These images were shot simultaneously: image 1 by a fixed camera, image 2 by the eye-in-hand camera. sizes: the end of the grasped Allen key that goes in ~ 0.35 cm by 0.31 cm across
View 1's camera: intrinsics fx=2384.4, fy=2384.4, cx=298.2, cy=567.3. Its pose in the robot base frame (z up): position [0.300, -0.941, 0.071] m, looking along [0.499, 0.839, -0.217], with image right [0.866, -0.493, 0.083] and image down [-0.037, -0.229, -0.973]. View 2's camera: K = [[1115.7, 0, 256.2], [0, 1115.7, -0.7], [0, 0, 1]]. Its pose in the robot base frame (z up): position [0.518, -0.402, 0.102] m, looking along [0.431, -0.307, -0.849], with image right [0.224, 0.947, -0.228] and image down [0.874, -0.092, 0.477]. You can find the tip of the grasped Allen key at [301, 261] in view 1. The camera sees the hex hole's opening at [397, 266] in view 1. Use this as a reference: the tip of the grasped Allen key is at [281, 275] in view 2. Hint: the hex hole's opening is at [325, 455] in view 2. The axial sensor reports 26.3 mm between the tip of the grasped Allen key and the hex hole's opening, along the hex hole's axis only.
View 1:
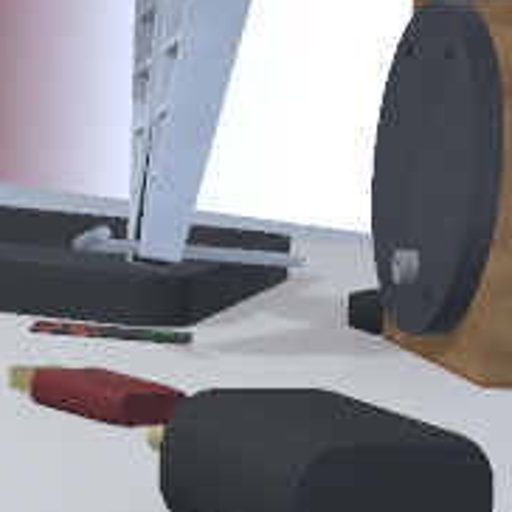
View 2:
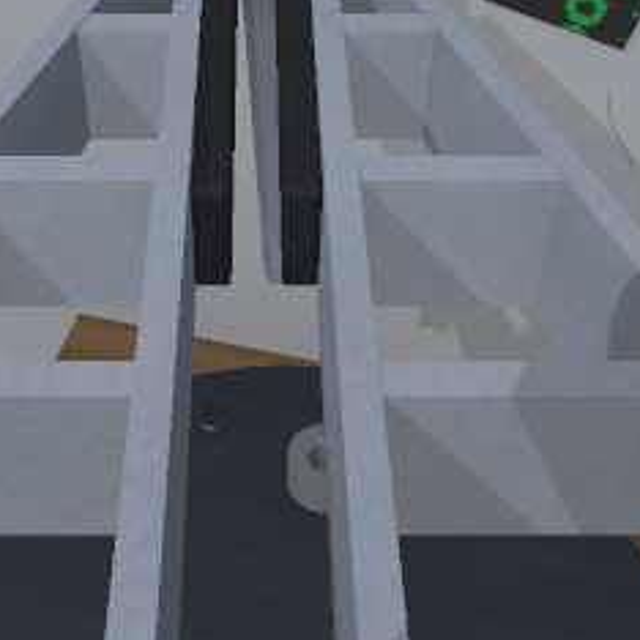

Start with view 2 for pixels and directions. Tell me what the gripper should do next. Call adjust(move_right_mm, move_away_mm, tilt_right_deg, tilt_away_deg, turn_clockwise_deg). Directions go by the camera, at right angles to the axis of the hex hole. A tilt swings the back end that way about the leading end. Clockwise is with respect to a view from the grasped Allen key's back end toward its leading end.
adjust(6.1, -0.4, 5, 1, 13)
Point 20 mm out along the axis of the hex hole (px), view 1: [319, 261]
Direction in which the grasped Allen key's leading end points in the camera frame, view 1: [0.94, 0.03, 0.35]
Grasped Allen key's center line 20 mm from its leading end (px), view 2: [270, 117]
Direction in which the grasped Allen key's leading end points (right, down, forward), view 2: [0.06, 0.86, 0.50]
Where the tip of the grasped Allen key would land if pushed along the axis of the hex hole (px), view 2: [272, 447]
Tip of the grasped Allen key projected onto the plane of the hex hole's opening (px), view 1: [404, 267]

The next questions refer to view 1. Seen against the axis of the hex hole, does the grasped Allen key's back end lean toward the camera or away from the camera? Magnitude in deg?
Toward, 5°

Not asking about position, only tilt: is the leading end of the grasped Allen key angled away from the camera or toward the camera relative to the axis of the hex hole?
Away
